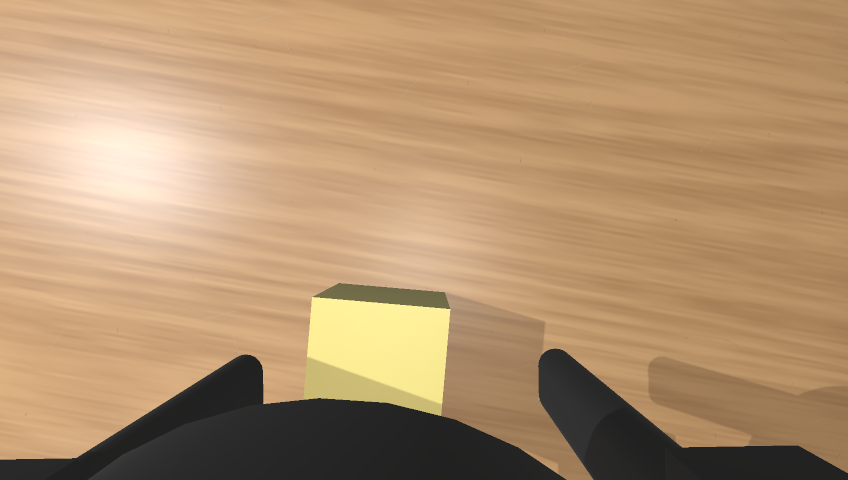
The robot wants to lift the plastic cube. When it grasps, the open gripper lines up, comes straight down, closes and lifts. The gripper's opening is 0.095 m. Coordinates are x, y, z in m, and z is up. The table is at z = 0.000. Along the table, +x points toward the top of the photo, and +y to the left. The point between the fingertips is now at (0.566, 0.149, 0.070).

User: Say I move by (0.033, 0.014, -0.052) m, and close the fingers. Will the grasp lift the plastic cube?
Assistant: No.

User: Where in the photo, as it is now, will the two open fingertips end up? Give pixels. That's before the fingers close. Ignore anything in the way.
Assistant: (275, 276) and (479, 272)

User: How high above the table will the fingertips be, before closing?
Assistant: 0.018 m

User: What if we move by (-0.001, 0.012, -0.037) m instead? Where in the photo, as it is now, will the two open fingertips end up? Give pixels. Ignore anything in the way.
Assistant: (269, 358) and (488, 354)

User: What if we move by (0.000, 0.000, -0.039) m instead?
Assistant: (297, 354) and (515, 350)
